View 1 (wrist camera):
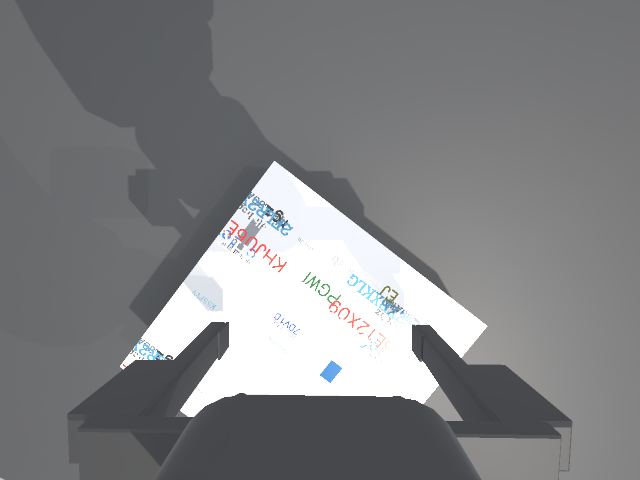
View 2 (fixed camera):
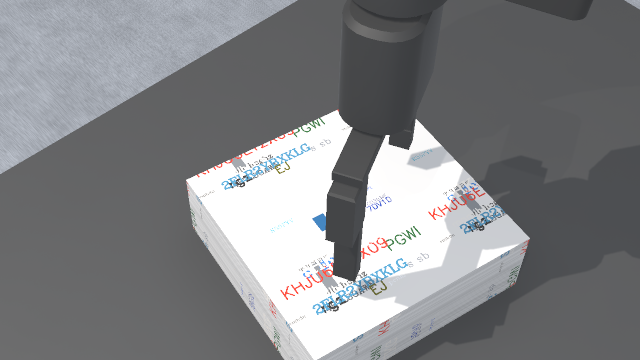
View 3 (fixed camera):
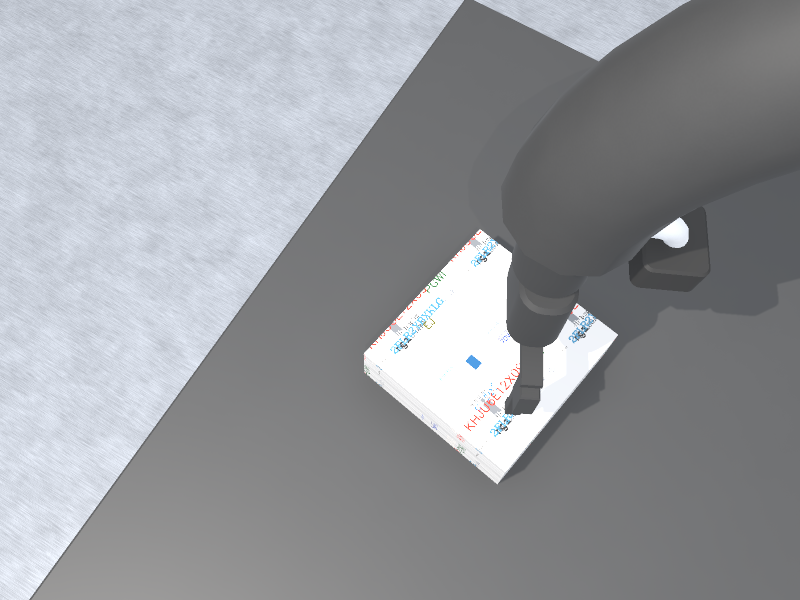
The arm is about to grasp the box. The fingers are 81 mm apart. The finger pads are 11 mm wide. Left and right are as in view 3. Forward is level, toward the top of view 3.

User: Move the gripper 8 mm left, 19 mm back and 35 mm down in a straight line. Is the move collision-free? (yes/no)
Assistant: no
